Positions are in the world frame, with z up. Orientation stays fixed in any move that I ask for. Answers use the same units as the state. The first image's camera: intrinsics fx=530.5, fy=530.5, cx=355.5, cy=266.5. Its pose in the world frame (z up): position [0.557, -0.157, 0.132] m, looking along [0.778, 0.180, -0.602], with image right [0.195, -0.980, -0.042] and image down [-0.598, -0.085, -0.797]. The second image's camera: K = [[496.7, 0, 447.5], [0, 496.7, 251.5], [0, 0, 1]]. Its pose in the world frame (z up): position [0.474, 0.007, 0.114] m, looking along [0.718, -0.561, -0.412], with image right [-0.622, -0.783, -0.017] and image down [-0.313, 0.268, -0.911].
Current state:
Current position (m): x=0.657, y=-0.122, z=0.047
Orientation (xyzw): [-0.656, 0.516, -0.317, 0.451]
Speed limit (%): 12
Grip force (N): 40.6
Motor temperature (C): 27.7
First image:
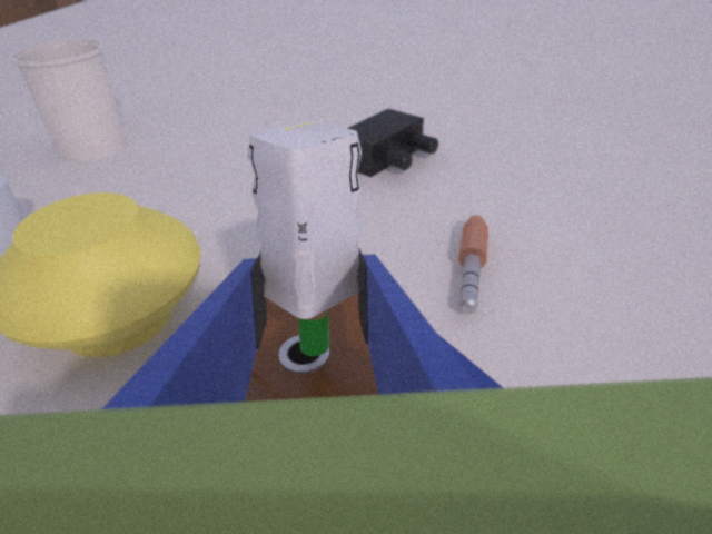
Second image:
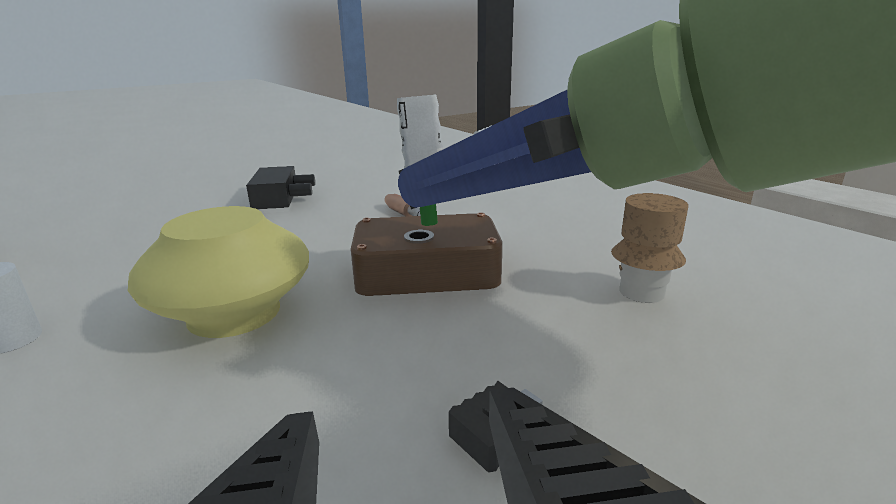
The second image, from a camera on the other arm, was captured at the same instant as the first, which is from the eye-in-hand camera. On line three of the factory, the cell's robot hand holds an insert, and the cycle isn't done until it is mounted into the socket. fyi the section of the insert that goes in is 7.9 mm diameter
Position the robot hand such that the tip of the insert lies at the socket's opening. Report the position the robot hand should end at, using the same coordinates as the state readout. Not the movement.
x=0.660, y=-0.118, z=0.041
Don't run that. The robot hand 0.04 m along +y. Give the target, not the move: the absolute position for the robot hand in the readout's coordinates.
x=0.657, y=-0.082, z=0.047
